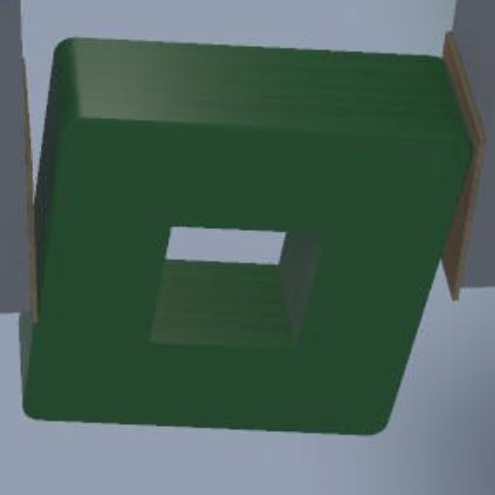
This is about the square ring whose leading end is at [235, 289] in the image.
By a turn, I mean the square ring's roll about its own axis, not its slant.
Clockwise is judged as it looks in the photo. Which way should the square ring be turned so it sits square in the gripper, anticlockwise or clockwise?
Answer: Anticlockwise

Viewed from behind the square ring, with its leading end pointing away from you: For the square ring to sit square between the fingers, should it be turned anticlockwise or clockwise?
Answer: Clockwise

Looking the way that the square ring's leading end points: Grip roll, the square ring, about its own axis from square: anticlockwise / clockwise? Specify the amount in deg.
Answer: Anticlockwise, 7 deg

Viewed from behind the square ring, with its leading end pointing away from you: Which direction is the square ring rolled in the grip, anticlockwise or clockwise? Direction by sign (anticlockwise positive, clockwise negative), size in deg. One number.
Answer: +7
